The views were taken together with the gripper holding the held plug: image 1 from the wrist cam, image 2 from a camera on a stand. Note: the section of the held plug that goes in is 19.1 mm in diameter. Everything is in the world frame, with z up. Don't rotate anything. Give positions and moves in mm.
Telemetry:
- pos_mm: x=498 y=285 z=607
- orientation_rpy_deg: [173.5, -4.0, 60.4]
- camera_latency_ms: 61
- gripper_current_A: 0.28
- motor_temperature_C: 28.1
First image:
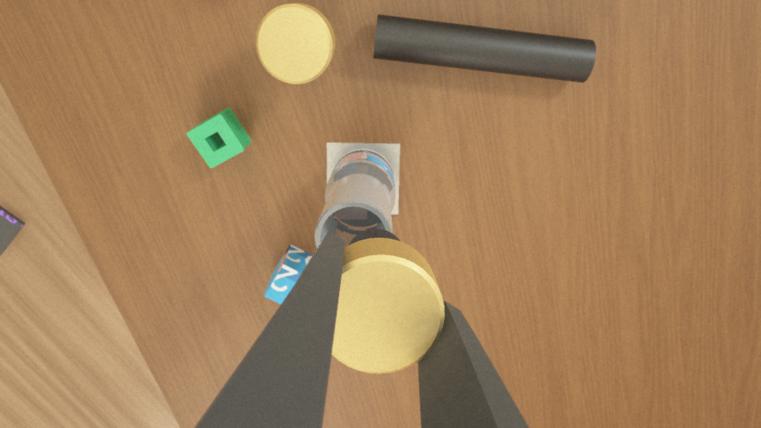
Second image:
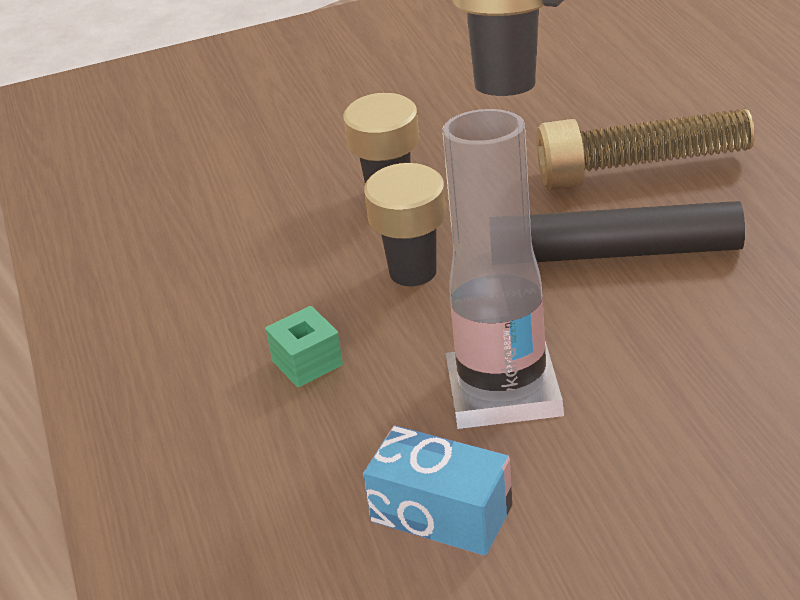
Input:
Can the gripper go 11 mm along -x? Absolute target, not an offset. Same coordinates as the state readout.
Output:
x=487 y=285 z=607
